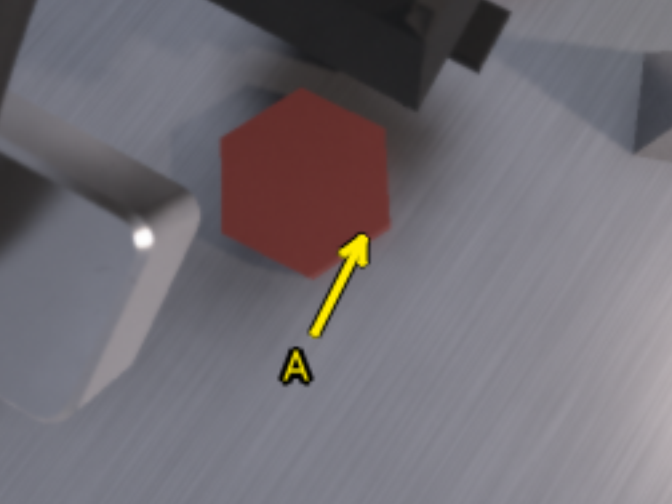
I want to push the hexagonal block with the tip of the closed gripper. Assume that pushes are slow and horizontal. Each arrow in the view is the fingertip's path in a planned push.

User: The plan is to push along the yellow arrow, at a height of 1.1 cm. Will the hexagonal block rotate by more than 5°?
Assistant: Yes.
